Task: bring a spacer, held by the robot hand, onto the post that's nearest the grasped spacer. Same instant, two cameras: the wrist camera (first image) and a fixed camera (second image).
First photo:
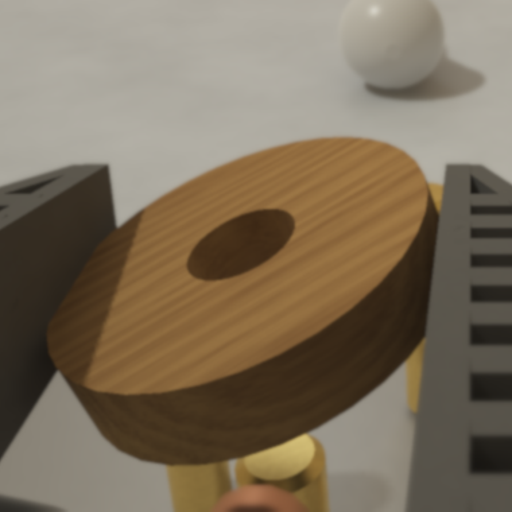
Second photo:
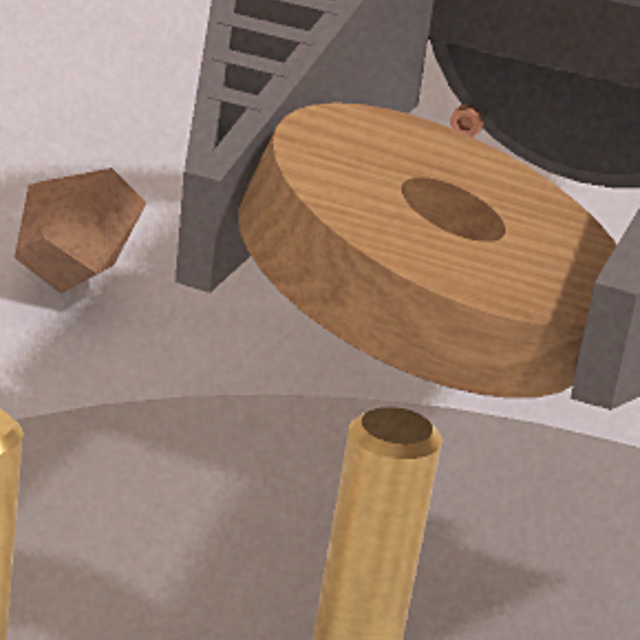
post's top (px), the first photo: x=279, y=453
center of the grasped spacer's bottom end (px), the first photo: x=274, y=310
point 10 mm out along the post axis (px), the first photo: x=273, y=394
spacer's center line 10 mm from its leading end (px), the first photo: x=244, y=249
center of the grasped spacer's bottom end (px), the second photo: x=413, y=281
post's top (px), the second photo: x=397, y=425
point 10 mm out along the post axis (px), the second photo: x=409, y=359
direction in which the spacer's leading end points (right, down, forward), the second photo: [-0.30, 0.74, 0.60]
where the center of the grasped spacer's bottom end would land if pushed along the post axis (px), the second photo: x=386, y=429
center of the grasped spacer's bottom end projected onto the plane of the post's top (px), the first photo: x=287, y=443
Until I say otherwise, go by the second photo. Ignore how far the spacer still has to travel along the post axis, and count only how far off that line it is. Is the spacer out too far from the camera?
No
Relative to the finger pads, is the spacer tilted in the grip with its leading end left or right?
left
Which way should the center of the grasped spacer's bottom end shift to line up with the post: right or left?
right
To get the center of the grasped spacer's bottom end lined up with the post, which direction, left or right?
right
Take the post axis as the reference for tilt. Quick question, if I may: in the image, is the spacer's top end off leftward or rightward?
It is off 17° rightward.
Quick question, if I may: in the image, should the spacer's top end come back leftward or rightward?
It should come back 17° leftward.
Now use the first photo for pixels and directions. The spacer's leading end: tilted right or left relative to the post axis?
right
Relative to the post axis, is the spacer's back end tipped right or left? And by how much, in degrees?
left, 17 degrees
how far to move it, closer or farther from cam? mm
closer, 1.6 mm
